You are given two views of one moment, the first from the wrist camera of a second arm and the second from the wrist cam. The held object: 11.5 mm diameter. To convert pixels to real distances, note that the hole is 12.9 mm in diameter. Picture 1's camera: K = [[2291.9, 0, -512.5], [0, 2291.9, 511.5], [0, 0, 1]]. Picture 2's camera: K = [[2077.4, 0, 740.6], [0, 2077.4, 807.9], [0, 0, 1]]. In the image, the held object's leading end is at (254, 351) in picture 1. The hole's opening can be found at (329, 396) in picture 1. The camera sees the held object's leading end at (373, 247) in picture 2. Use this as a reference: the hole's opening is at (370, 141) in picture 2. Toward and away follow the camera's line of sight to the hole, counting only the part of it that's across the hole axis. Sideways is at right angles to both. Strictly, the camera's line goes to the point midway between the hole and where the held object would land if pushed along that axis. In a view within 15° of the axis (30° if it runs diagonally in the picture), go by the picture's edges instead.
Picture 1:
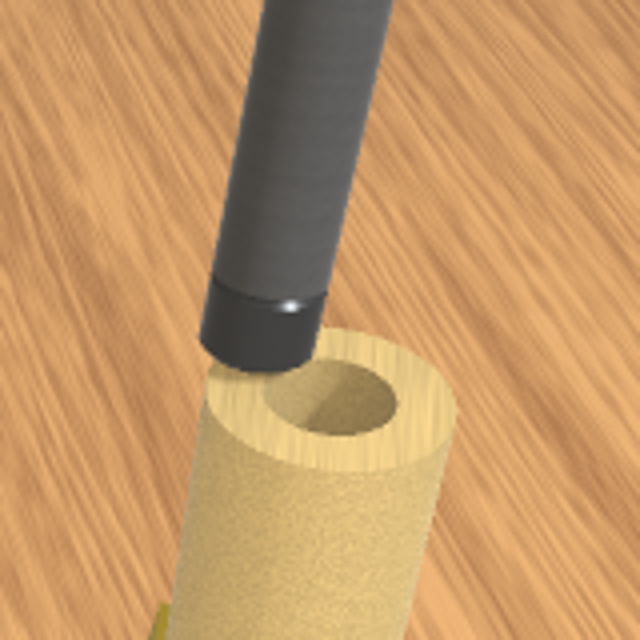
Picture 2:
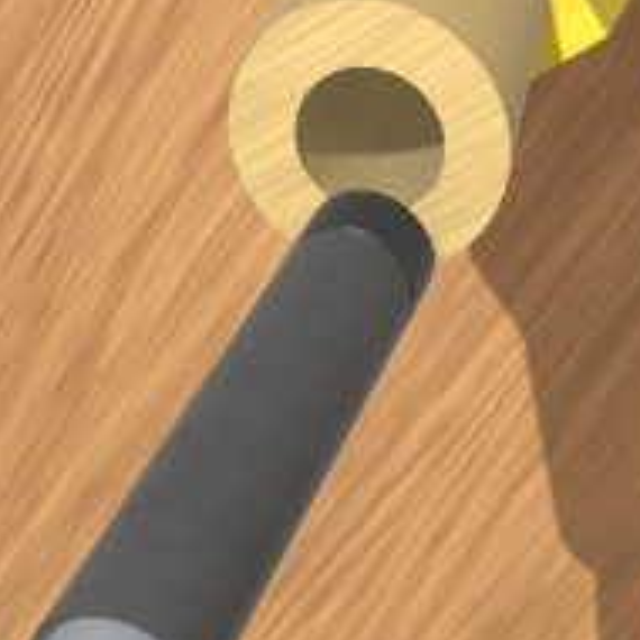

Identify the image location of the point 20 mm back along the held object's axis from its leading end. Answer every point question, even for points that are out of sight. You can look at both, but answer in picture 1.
(291, 173)
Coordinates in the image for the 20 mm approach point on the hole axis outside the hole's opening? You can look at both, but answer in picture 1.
(362, 228)
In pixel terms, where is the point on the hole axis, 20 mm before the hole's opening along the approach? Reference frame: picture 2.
(334, 237)
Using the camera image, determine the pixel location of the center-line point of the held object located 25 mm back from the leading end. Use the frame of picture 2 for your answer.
(290, 385)
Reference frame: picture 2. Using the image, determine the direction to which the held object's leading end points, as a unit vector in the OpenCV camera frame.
[0.13, -0.64, 0.76]
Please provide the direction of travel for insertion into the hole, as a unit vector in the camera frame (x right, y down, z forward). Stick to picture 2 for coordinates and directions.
[0.00, -0.62, 0.78]
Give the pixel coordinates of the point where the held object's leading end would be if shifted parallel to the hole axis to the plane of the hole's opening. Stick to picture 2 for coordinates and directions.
(374, 243)
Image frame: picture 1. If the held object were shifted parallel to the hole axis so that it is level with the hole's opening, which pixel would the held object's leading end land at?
(253, 357)
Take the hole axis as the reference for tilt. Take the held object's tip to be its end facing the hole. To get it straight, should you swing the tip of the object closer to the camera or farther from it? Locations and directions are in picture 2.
farther
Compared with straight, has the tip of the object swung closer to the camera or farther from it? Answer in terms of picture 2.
closer
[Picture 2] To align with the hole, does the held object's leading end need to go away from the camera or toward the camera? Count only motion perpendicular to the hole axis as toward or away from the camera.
toward
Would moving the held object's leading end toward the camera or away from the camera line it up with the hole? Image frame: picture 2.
toward
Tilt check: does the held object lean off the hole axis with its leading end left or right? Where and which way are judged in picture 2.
right
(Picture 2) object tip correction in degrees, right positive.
-6.0
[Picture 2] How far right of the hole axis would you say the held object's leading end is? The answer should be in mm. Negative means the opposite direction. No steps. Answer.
3.2
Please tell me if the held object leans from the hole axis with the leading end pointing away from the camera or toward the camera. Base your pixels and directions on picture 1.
toward
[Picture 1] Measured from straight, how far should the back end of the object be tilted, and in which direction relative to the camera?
7.4°, toward the camera
